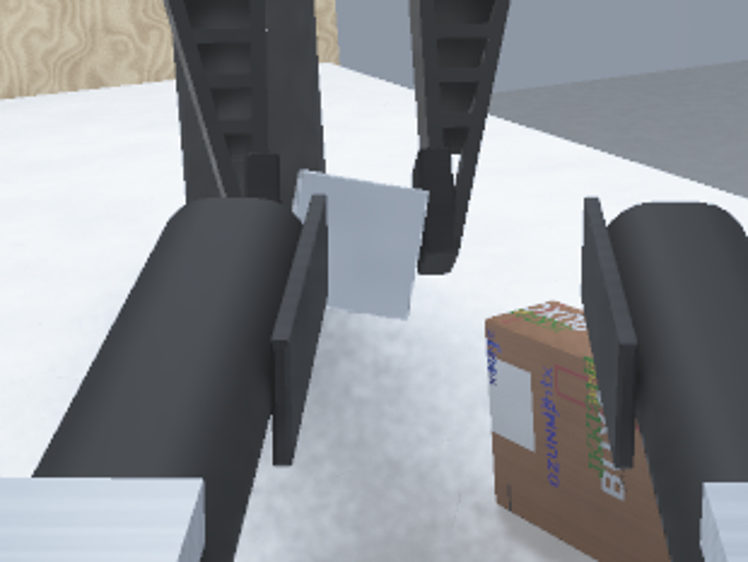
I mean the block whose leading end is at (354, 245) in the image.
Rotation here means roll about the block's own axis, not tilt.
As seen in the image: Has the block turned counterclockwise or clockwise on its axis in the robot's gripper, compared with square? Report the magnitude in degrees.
Clockwise, 11.6 degrees
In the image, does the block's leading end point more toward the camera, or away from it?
Toward
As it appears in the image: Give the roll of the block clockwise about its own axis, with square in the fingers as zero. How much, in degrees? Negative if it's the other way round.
11.6
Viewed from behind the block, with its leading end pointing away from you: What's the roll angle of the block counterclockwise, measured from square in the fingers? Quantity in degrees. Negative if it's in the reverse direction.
11.6
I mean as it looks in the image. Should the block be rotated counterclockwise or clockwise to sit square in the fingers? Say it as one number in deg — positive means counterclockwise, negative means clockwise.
11.6
